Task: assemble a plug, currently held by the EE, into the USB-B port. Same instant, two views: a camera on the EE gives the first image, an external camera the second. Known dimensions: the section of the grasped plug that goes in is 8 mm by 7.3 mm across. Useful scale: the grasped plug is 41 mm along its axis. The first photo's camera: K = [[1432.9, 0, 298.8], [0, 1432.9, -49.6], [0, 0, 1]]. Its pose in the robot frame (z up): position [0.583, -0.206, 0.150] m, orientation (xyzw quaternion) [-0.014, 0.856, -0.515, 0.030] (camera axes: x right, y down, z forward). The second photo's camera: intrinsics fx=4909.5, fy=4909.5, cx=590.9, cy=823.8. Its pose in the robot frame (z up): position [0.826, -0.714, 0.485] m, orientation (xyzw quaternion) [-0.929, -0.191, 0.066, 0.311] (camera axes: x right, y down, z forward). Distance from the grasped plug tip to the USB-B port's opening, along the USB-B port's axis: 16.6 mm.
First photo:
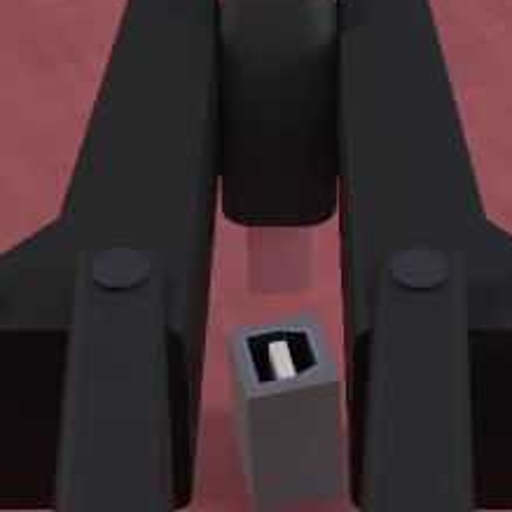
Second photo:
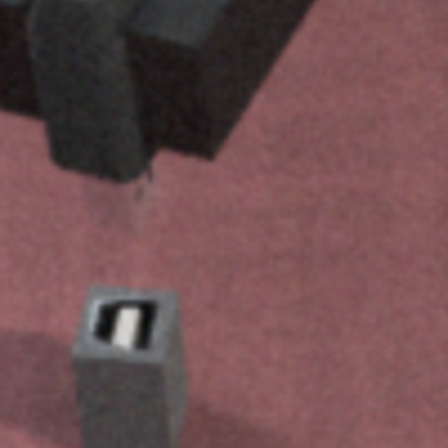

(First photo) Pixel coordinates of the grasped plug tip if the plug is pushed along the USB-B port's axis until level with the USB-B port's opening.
(285, 377)
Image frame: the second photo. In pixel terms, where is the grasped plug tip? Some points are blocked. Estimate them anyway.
(123, 209)
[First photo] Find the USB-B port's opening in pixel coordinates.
(281, 354)
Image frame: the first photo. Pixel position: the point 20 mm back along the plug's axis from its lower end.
(278, 134)
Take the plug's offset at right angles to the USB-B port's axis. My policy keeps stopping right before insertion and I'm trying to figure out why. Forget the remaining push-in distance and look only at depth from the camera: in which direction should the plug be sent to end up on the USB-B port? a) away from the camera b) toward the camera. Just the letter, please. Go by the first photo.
a
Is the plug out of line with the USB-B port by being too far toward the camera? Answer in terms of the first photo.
Yes
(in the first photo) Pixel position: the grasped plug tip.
(279, 273)
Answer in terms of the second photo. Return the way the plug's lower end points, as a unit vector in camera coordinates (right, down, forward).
[0.04, 0.60, 0.80]
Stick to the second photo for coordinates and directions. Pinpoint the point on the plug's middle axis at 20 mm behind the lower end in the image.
(104, 95)
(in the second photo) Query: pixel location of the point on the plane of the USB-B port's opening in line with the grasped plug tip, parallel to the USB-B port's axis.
(133, 300)
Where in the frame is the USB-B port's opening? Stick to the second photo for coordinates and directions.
(124, 323)
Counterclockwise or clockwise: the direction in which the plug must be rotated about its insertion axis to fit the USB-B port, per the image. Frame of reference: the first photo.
counterclockwise
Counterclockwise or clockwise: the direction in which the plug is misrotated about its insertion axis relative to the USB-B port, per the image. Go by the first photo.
clockwise
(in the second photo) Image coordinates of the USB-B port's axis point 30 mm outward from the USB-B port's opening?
(105, 157)
